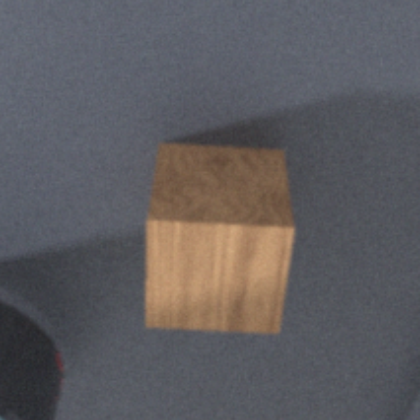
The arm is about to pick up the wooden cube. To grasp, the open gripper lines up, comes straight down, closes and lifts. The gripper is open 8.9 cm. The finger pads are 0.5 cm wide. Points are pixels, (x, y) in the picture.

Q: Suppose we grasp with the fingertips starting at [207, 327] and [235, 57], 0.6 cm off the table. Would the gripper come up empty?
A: No.
